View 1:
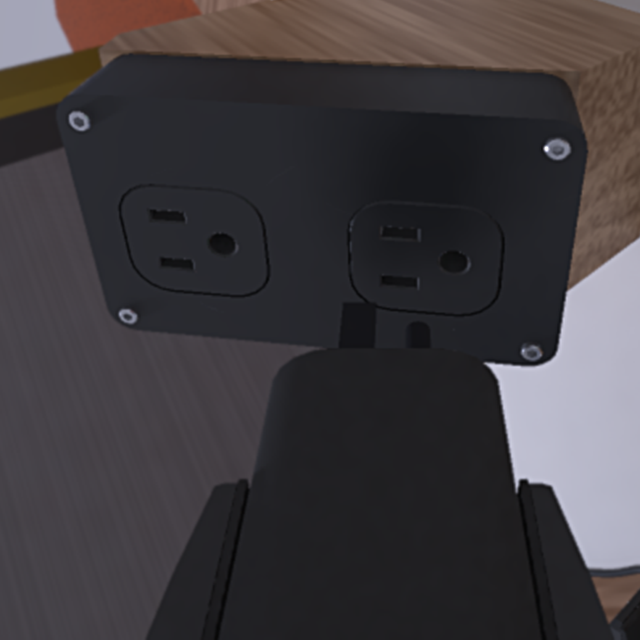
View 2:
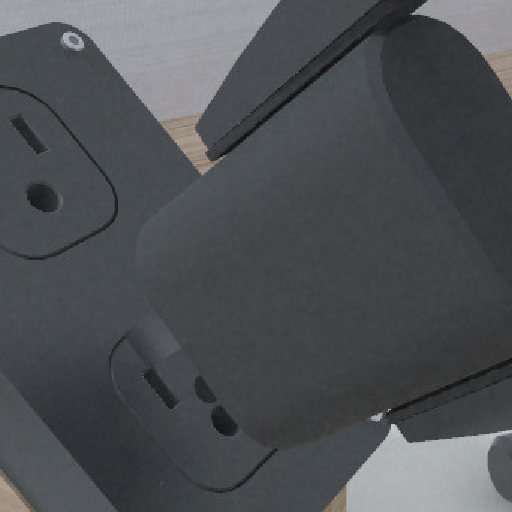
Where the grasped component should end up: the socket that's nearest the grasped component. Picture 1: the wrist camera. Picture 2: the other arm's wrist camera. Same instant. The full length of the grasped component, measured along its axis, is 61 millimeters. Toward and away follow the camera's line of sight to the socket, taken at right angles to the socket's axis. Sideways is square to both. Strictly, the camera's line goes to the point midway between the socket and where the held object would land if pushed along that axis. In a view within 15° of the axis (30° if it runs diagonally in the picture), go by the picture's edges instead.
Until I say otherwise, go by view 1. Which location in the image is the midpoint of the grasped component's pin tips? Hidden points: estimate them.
[387, 328]
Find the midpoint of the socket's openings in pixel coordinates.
[424, 261]
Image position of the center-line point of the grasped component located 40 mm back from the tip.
[382, 565]
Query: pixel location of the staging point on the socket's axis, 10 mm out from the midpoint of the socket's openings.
[420, 298]
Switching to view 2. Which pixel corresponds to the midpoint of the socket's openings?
[205, 392]
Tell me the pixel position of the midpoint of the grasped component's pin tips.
[183, 358]
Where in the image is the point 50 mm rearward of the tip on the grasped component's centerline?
[424, 211]
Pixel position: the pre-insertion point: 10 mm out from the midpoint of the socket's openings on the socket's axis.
[236, 367]
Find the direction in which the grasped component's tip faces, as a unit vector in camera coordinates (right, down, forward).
[-0.64, 0.35, 0.69]
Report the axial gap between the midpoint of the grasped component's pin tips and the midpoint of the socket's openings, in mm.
10.4 mm
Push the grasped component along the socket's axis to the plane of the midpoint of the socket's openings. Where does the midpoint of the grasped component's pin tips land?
[151, 386]
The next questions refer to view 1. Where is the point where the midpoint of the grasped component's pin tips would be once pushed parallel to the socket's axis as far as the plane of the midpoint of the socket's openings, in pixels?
[393, 288]
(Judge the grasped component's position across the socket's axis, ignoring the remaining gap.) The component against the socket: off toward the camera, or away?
away
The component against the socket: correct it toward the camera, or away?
toward the camera
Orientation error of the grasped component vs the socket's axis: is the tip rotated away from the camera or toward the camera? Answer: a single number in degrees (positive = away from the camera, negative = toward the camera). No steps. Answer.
1
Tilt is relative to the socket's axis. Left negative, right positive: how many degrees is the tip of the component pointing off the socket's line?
-6°
